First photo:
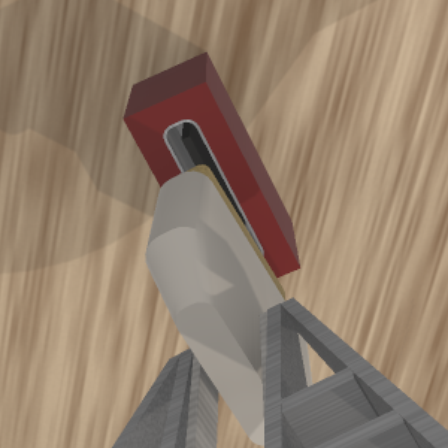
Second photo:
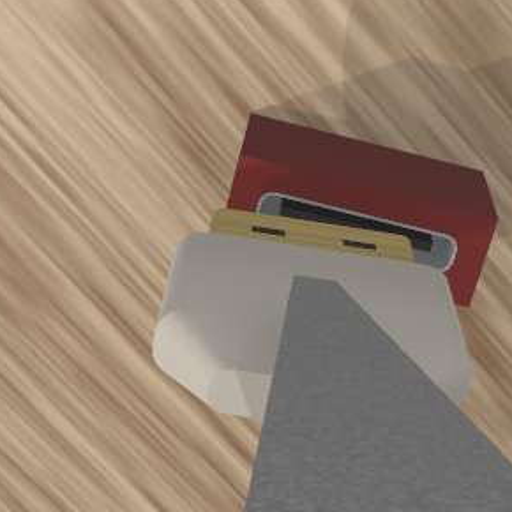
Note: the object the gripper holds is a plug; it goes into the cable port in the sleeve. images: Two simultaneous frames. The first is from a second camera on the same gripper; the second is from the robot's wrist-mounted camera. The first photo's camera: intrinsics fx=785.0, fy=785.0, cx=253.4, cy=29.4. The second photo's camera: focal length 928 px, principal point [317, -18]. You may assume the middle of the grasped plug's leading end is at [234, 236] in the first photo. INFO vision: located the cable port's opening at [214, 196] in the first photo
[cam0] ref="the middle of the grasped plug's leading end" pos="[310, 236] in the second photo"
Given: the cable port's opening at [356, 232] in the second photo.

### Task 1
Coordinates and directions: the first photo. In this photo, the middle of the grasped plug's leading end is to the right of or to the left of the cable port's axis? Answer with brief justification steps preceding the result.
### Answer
Leading end at [234, 236], cable port at [214, 196]
Gap along the axis ≈ 2.9 mm
Pushed straight in, it lands at [234, 226]
Its miss has a component of 18.7 px to the right
Scale that way ≈ 6.76 px/mm
Offset = 18.7 / 6.76 = 2.8 mm
Final answer: Right
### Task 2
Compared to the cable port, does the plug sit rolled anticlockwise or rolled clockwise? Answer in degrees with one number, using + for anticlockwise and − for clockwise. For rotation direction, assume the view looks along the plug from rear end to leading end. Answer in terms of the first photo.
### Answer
4
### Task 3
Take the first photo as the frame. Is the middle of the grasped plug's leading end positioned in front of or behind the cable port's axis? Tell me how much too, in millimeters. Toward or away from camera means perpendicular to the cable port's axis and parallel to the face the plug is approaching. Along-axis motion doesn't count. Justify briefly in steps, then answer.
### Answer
The first photo: leading end at [234, 236], cable port at [214, 196]
The second photo: leading end at [310, 236], cable port at [356, 232]
Let g be the gap along the axis, d the offset away from the first photo's camera, and s the offset to the right in the first photo
s ≈ 2.8 mm
In the first photo it looks 5.8 mm out along the axis: 0.47 g + 0.88 d - 0.02 s = 5.8
In the second photo it looks 0.4 mm out along the axis: 0.48 g - 0.56 d + 0.67 s = 0.4
Solving: g = 2.9 mm, d = 5.1 mm
Final answer: Behind, 5.1 mm
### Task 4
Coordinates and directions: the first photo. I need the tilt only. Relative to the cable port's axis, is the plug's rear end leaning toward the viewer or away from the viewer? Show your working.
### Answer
Leading end at [234, 236]
30 mm back along its center line: [233, 374]
If it were straight, that would be at [241, 383]
The difference has a component of 9.7 px toward the viewer
At about 7.67 px/mm, that's 9.7 / 7.67 = 1.3 mm
Its rear end leans asin(1.3 / 30) = 2° that way, so its leading end points away from the viewer
Final answer: Toward
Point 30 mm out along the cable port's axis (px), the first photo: [214, 328]
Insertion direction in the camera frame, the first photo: [-0.05, -0.28, 0.96]
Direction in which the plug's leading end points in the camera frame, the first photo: [-0.02, -0.24, 0.97]
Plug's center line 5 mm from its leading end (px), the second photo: [311, 258]
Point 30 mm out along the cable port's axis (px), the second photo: [359, 389]
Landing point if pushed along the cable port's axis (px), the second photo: [311, 224]
